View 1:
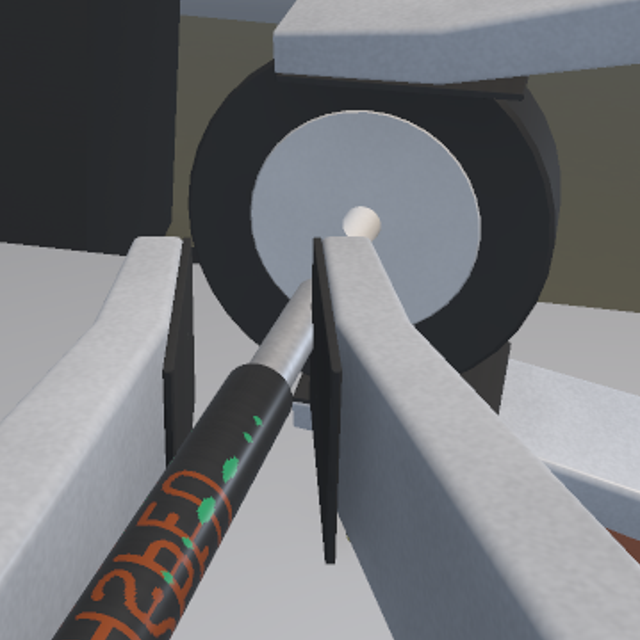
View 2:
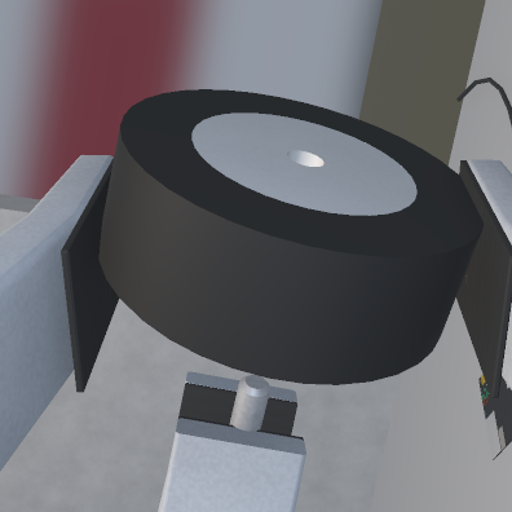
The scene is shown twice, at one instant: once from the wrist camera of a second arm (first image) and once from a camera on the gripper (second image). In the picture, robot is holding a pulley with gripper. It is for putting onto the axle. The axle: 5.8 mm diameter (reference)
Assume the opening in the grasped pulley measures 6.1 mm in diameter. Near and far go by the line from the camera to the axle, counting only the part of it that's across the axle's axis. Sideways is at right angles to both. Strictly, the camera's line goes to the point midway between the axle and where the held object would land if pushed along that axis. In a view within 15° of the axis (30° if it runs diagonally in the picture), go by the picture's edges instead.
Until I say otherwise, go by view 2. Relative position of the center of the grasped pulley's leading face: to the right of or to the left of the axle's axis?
Left
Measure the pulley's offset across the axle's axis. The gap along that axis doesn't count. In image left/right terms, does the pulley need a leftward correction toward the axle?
No
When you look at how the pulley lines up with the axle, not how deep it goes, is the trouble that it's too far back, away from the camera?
No
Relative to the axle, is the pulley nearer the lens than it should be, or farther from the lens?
Nearer
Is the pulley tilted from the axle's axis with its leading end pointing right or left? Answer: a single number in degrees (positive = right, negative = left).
-2
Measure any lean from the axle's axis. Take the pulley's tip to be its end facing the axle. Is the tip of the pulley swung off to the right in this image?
No.
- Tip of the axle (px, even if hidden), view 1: (318, 294)
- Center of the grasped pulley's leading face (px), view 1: (361, 224)
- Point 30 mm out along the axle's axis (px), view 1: (363, 219)
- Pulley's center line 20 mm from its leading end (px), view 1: (385, 188)
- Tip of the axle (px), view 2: (255, 381)
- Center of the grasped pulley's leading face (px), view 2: (273, 271)
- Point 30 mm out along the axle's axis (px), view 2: (290, 237)
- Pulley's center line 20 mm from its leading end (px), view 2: (303, 165)
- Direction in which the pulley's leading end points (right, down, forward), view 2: [-0.25, 0.90, 0.36]
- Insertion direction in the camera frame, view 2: [-0.21, 0.91, 0.37]
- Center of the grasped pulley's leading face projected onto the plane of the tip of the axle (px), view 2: (246, 383)
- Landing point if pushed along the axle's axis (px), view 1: (325, 285)
